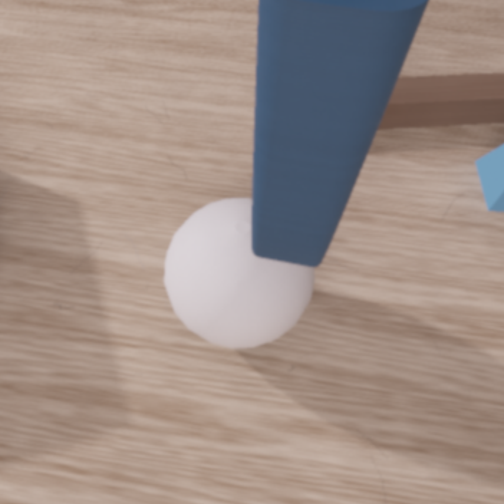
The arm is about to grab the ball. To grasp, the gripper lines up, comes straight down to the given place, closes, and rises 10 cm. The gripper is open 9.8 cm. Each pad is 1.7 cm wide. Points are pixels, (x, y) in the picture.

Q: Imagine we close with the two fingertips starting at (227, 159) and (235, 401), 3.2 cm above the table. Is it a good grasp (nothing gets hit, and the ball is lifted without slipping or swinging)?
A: Yes
